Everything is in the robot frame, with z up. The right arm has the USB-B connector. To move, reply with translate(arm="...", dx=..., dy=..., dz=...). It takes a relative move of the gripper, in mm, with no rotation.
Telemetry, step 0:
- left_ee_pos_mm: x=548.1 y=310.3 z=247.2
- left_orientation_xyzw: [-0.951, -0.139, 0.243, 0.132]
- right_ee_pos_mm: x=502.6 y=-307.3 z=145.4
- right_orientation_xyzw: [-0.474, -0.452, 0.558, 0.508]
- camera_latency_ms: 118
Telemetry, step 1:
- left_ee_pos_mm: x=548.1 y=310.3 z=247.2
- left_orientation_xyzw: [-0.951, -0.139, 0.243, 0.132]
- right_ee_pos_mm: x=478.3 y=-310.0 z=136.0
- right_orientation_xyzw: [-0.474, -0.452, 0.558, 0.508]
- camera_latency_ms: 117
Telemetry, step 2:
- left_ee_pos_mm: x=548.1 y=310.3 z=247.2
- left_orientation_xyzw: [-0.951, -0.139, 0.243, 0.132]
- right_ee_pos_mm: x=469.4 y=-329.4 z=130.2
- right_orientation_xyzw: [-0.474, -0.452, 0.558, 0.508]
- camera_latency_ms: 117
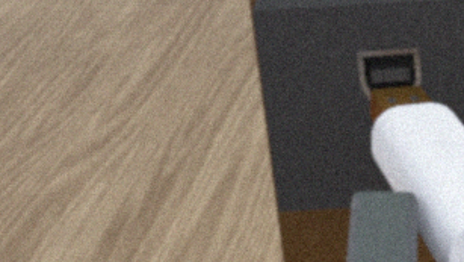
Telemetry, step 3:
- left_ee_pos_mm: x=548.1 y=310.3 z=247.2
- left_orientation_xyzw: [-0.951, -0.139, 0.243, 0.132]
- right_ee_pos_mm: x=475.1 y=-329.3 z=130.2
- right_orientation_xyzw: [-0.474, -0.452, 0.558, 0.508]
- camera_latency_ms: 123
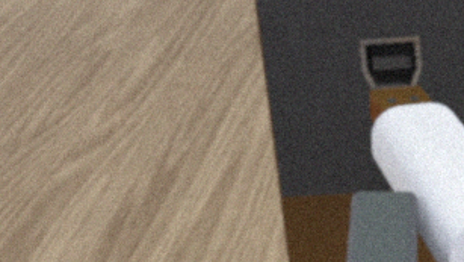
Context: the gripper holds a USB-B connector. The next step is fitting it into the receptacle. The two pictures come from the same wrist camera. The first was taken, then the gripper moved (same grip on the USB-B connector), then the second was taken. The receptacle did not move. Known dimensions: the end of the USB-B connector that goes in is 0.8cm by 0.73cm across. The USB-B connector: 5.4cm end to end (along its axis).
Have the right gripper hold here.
translate(arm="right", dx=0.0, dy=0.0, dz=0.0)
